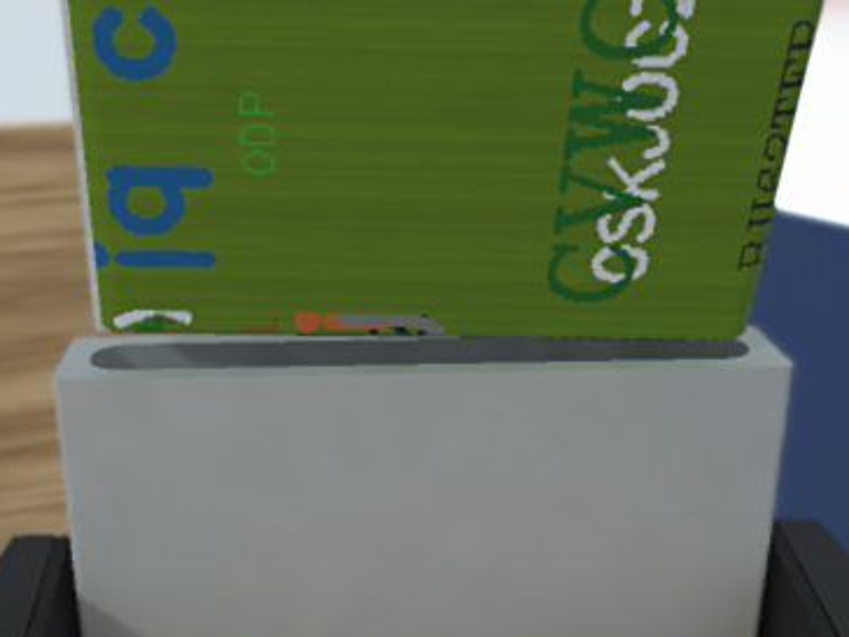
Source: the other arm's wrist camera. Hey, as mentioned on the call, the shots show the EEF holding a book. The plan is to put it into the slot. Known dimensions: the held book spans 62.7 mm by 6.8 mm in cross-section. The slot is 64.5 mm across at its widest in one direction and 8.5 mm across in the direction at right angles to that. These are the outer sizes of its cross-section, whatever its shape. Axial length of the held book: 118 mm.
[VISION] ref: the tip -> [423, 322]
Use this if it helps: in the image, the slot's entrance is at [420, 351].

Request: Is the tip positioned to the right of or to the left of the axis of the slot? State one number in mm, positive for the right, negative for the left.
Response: 0.3
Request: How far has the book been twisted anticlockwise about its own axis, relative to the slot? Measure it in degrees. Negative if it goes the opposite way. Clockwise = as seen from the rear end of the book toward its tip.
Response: 0
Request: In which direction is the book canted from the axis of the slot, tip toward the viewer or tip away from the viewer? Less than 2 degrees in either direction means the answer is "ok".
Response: away
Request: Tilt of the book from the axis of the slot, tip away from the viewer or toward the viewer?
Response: away
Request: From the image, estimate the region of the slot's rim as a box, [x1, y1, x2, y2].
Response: [97, 334, 749, 369]
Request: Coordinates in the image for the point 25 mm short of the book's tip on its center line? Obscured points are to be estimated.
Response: [441, 64]
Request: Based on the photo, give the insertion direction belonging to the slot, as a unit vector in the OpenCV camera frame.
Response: [0.01, 0.90, 0.43]
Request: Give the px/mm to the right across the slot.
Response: 10.2
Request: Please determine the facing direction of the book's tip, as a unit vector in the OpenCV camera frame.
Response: [-0.03, 0.77, 0.64]
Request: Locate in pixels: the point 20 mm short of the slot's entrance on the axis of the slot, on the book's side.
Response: [422, 140]
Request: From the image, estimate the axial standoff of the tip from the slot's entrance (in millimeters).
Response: 2.9 mm
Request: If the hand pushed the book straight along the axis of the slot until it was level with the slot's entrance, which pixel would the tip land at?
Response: [423, 351]
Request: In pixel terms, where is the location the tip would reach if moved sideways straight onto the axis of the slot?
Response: [420, 322]
